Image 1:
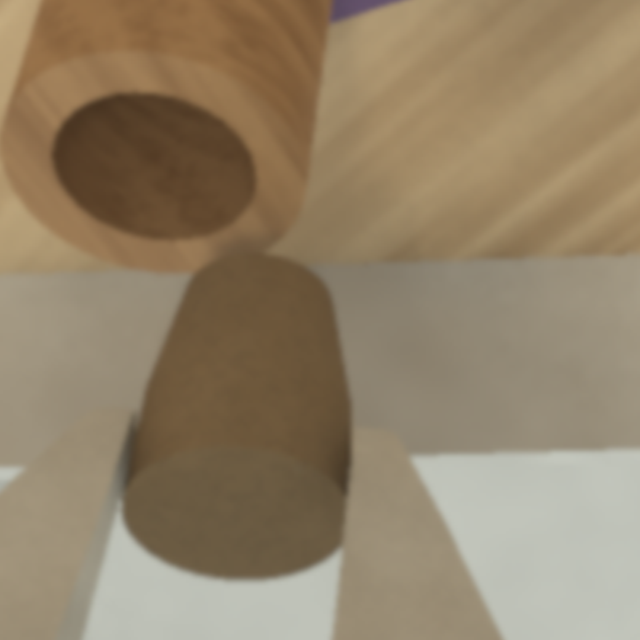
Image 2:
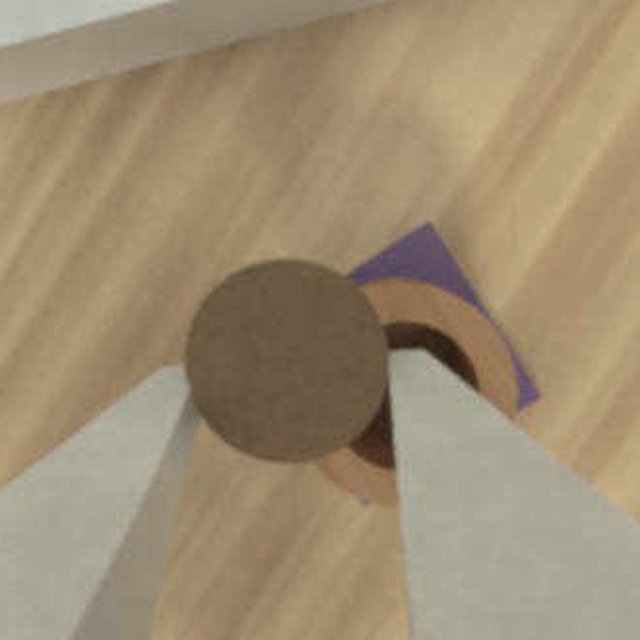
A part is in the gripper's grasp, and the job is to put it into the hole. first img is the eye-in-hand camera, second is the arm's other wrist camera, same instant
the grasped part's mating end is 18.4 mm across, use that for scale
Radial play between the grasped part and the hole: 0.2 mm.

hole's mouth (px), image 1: (155, 169)
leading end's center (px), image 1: (259, 304)
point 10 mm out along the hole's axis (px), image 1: (138, 245)
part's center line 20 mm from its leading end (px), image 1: (242, 472)
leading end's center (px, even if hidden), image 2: (310, 341)
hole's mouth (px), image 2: (403, 396)
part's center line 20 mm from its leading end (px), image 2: (291, 357)
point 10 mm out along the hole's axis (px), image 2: (406, 407)
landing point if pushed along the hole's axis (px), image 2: (314, 336)
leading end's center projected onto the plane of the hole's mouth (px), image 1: (268, 242)
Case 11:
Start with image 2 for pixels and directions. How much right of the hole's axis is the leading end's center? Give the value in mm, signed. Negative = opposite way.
-11.2
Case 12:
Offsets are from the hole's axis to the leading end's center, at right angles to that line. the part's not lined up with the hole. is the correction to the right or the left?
to the right
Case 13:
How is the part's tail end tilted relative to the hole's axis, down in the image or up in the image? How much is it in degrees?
0°
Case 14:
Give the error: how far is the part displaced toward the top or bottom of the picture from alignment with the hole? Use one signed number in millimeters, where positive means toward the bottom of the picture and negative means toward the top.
-7.5 mm
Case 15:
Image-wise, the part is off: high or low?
High
